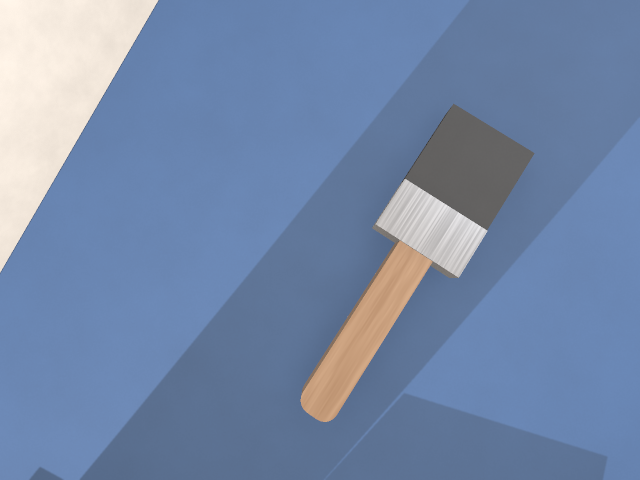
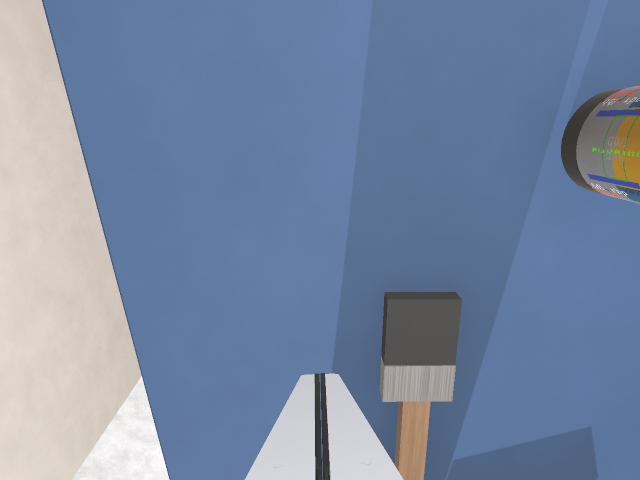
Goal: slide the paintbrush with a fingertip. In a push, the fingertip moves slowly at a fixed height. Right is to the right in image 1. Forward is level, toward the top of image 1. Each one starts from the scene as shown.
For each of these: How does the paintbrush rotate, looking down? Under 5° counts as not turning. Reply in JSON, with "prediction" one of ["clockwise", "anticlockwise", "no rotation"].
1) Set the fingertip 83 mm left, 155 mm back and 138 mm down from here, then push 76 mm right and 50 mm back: {"prediction": "anticlockwise"}
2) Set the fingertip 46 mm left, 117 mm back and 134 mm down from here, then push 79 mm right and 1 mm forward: {"prediction": "no rotation"}
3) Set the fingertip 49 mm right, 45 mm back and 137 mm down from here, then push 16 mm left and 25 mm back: {"prediction": "no rotation"}
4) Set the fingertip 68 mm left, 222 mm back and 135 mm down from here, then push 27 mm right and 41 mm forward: {"prediction": "no rotation"}
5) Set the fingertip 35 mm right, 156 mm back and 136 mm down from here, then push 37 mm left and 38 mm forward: {"prediction": "no rotation"}
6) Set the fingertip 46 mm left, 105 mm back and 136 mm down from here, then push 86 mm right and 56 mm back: {"prediction": "anticlockwise"}
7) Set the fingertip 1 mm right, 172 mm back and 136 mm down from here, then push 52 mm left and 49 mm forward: {"prediction": "clockwise"}
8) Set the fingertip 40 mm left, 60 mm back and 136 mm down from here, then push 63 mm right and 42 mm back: {"prediction": "clockwise"}
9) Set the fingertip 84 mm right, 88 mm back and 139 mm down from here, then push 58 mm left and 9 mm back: {"prediction": "anticlockwise"}
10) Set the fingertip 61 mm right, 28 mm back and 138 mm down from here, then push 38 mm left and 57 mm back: {"prediction": "no rotation"}
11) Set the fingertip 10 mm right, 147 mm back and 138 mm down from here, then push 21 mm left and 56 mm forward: {"prediction": "clockwise"}
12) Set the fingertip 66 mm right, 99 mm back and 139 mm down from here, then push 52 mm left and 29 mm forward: {"prediction": "anticlockwise"}
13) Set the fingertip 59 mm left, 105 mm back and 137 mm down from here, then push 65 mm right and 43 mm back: {"prediction": "anticlockwise"}
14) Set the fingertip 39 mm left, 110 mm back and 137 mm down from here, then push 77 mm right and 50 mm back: {"prediction": "anticlockwise"}
